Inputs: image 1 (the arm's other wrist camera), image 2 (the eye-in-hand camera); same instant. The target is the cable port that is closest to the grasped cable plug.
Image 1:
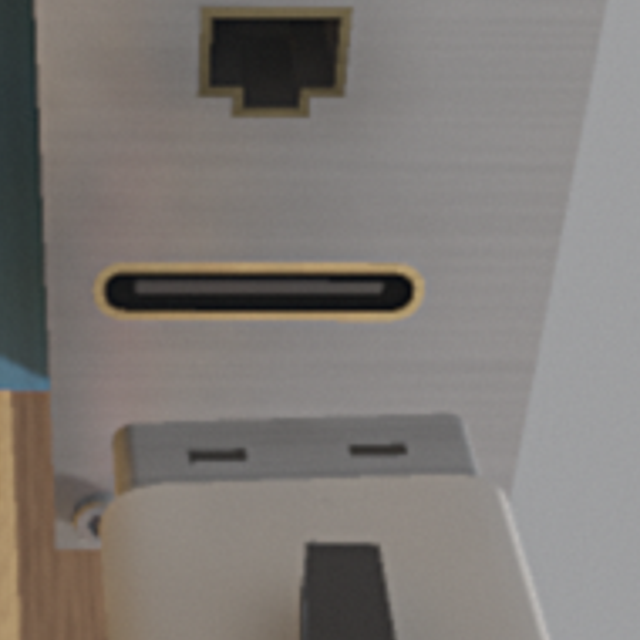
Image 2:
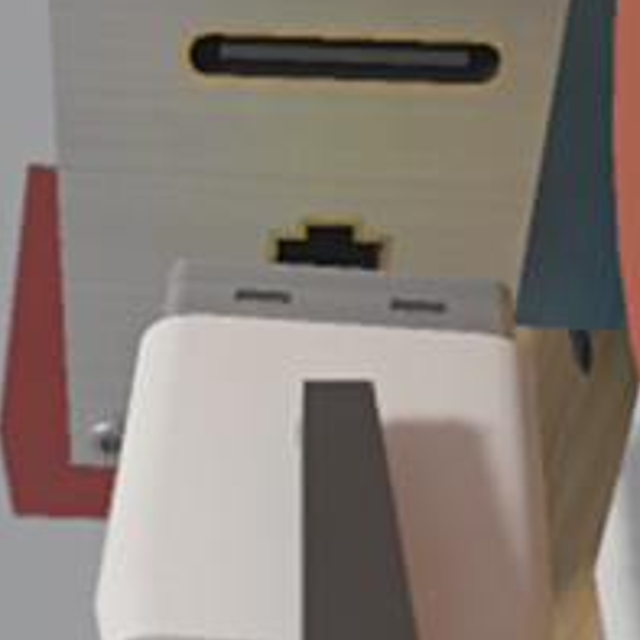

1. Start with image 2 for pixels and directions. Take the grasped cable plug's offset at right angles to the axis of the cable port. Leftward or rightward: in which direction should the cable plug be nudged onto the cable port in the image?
Rightward

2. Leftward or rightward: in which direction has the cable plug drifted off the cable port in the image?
Leftward

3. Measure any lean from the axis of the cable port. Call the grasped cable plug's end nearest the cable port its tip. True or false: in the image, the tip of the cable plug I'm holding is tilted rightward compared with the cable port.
True

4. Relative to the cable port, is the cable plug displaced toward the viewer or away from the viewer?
Away from the viewer

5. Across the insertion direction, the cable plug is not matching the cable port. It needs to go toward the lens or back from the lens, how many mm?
Toward the lens, 6 mm.
